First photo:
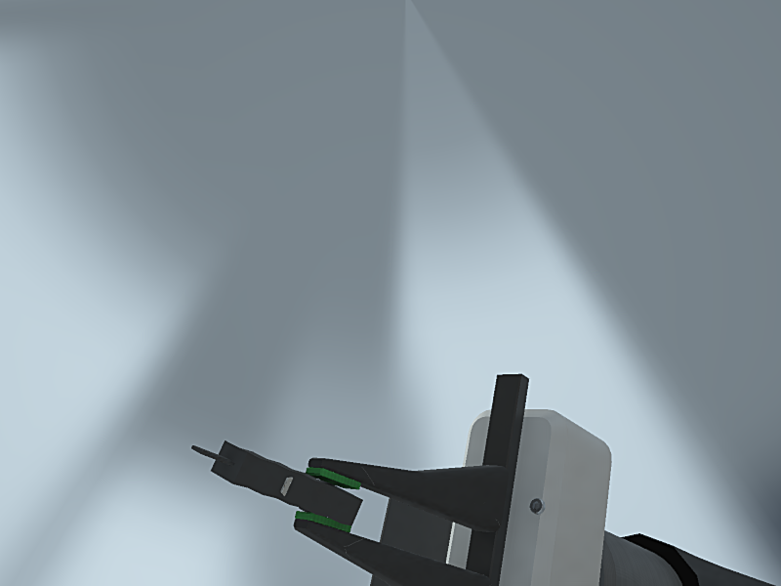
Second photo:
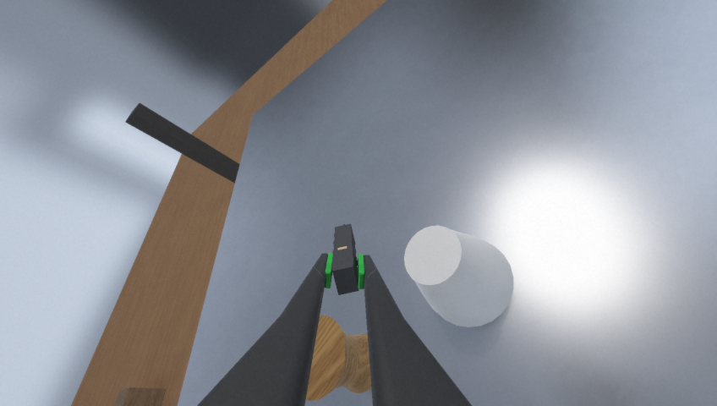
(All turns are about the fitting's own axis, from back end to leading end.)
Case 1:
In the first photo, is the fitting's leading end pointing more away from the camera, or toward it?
Toward
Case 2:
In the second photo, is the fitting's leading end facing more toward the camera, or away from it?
Away
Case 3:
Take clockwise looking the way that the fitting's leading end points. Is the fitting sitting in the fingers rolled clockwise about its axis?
No
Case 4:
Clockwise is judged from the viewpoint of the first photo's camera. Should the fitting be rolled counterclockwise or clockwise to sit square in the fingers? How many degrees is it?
Counterclockwise, 14.8°
